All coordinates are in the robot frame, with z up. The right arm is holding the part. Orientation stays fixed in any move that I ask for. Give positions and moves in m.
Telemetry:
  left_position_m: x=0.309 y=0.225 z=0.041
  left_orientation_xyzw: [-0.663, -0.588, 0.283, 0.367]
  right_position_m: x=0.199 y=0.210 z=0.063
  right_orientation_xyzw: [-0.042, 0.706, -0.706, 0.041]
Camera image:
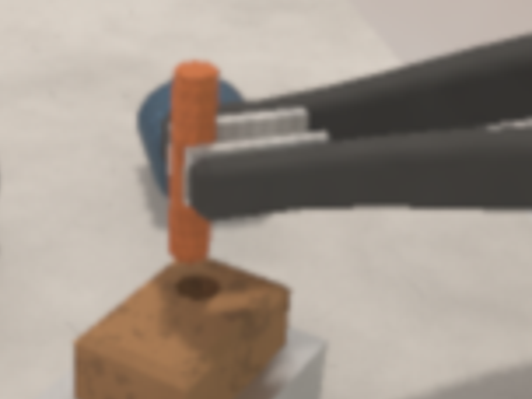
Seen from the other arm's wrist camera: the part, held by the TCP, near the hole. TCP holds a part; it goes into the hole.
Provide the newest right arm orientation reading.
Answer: [-0.042, 0.706, -0.706, 0.041]

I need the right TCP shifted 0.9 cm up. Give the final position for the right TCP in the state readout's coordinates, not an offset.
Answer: x=0.199 y=0.210 z=0.072
